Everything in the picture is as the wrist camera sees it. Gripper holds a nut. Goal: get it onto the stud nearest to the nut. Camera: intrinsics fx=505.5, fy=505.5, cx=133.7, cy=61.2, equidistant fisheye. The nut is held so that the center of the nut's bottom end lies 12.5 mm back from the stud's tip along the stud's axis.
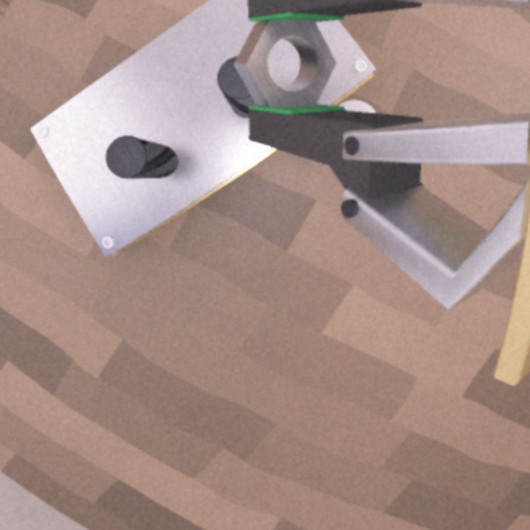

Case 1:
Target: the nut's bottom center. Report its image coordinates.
(276, 63)

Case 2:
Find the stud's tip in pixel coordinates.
(239, 77)

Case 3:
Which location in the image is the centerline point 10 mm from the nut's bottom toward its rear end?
(288, 63)

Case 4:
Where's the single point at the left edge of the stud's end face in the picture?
(218, 78)

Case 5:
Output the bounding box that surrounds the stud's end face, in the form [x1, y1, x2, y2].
[218, 56, 260, 97]

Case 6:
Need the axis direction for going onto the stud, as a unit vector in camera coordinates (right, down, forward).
[0.26, 0.22, 0.94]

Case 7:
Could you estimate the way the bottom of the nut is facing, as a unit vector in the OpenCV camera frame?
[-0.09, 0.01, 1.00]

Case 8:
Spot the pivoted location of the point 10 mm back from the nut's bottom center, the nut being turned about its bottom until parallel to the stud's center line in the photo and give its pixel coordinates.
(277, 56)

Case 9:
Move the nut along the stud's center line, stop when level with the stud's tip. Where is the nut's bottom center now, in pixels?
(276, 71)

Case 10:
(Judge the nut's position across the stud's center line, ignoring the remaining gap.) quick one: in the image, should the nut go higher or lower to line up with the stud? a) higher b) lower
b

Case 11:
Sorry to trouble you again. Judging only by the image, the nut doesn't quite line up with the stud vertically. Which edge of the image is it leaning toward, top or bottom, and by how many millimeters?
Top, 1.4 mm

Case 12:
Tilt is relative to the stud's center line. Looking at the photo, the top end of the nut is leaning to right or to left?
right

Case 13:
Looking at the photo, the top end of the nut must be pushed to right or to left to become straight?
left

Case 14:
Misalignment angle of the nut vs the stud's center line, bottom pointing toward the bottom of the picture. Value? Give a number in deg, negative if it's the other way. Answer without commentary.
-13

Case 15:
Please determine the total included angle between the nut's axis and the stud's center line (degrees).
24 degrees
